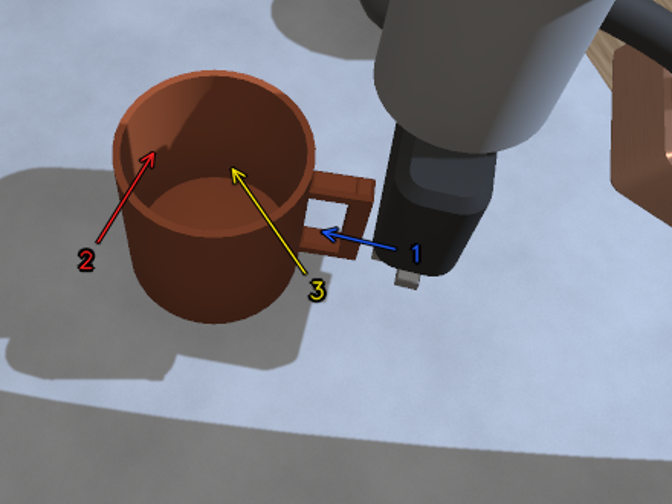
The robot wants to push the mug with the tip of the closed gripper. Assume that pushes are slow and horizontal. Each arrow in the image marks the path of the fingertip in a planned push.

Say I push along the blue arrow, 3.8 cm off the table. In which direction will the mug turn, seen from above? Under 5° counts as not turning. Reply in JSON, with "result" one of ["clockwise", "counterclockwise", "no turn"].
{"result": "no turn"}
